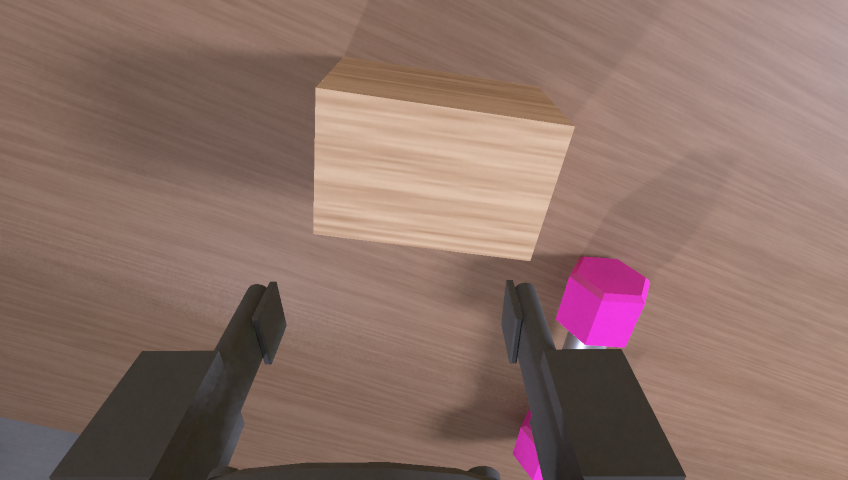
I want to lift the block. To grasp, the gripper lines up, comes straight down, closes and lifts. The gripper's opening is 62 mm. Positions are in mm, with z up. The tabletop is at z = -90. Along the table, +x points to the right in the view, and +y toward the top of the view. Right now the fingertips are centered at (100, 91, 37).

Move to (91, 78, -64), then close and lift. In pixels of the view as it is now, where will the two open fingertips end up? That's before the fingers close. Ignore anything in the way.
(327, 191) and (453, 190)

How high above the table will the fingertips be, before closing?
26 mm

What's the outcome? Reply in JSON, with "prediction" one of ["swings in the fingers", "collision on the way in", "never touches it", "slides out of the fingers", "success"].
{"prediction": "collision on the way in"}

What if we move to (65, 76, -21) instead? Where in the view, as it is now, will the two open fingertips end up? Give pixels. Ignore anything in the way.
(244, 239) and (394, 238)

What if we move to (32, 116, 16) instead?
(57, 192) and (268, 190)

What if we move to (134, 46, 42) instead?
(408, 423) and (599, 422)

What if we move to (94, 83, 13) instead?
(291, 276) and (474, 275)

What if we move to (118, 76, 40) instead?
(349, 350) and (561, 349)

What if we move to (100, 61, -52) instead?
(343, 232) and (470, 231)

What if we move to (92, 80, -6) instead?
(297, 251) and (462, 250)

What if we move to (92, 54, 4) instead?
(301, 321) and (461, 321)
